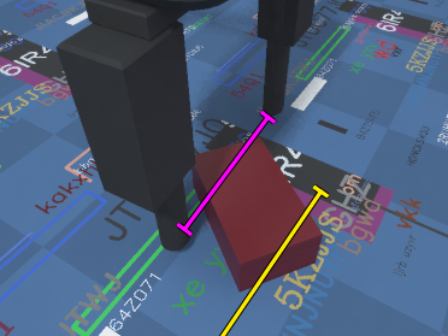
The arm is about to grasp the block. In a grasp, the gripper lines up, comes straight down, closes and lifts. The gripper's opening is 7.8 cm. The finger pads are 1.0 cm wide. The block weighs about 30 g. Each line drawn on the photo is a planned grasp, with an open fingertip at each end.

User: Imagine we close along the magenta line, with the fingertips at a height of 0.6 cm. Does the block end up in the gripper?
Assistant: No
